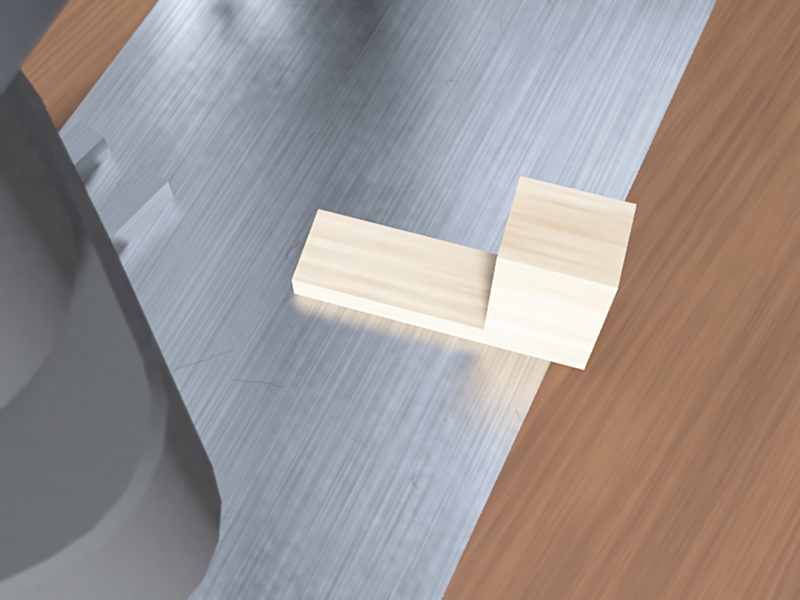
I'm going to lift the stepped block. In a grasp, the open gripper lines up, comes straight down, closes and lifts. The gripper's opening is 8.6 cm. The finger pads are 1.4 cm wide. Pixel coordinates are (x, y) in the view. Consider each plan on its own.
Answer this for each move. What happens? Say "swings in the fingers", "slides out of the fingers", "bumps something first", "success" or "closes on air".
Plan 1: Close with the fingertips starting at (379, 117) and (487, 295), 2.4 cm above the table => bumps something first
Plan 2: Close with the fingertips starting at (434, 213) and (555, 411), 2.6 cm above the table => slides out of the fingers
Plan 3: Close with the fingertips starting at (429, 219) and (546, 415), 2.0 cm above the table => slides out of the fingers
